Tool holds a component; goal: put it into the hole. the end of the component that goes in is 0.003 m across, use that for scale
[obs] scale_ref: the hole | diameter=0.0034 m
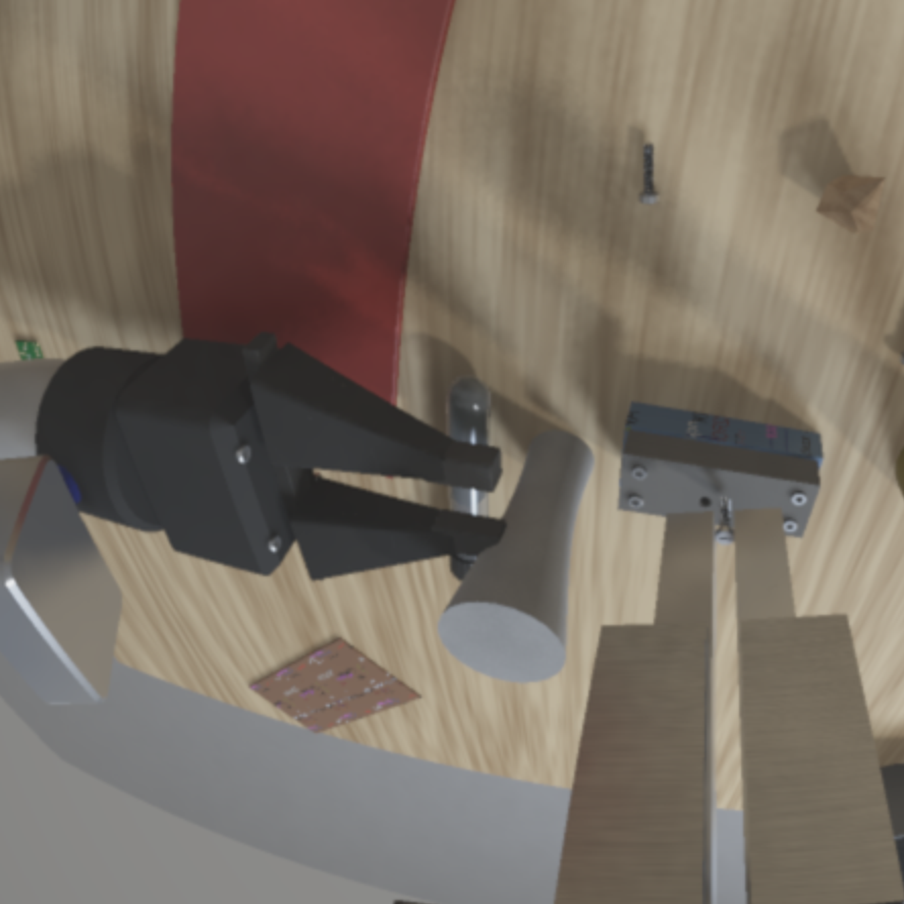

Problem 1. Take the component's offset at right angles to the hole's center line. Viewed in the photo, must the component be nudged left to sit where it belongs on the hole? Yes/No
Yes
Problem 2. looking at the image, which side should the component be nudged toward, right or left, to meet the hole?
left
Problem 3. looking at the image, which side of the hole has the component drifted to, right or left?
right
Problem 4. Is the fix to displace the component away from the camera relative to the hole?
Yes
